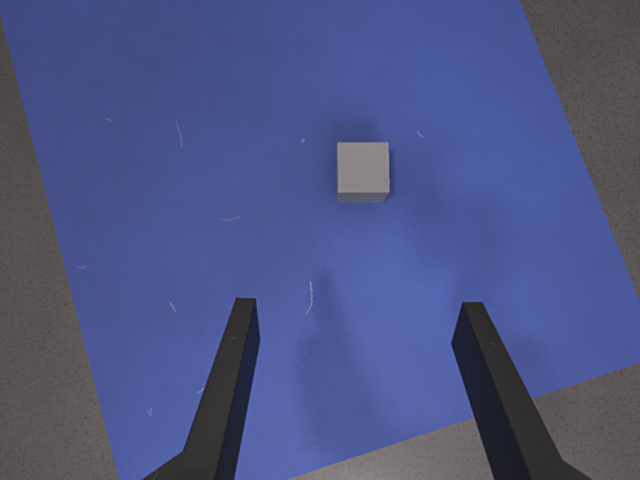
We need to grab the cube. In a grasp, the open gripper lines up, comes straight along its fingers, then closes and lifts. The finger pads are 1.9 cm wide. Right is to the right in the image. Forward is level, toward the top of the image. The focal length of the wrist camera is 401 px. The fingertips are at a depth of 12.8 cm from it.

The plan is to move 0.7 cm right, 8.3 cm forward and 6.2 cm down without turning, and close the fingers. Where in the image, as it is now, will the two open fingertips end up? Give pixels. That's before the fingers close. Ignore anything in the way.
(296, 136) and (424, 138)

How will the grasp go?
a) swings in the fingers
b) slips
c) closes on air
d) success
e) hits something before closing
d

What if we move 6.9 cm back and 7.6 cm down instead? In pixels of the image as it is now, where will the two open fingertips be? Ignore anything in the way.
(282, 446) and (410, 449)

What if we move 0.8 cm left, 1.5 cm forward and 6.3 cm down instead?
(263, 275) and (394, 277)

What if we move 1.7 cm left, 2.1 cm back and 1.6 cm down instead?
(218, 376) and (396, 380)

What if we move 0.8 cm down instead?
(262, 317) and (448, 321)

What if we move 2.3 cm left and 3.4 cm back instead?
(184, 431) and (386, 436)
